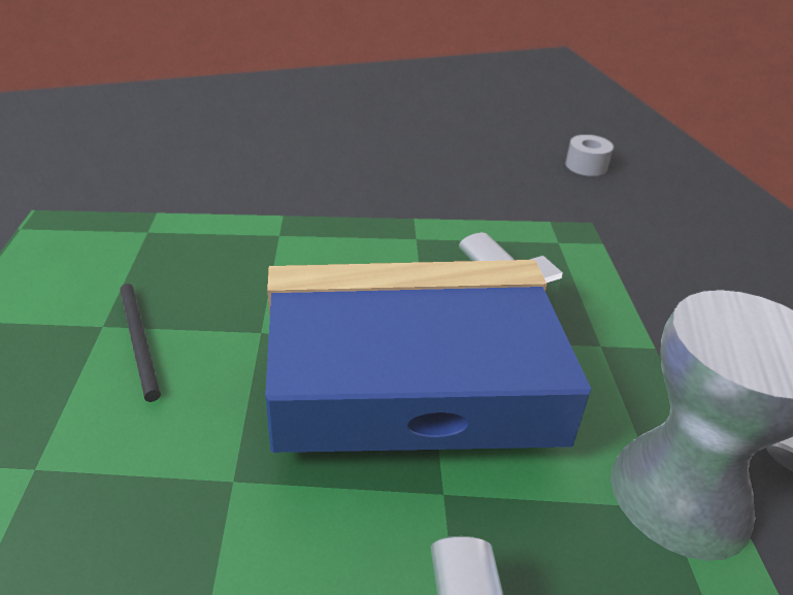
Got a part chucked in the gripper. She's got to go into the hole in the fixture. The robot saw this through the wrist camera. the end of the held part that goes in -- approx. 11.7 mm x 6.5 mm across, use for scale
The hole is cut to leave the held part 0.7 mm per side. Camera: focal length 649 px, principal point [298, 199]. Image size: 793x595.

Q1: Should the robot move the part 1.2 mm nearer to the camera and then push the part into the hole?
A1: Not yet. Swing the part's rear end 5 degrees further from the camera, pivoting on its leading end. Then make that move, and slide it straight in.

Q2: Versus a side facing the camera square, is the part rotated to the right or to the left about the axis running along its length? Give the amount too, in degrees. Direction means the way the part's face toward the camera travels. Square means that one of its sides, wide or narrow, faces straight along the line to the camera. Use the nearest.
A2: Right, 12 degrees

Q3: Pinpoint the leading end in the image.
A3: [460, 544]

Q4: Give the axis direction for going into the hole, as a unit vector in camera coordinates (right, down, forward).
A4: [0.00, -0.55, 0.84]

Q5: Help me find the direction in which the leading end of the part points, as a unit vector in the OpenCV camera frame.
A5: [0.04, -0.48, 0.88]

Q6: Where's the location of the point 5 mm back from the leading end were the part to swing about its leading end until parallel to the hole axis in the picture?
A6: [466, 570]

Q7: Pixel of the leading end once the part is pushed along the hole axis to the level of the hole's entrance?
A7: [436, 428]
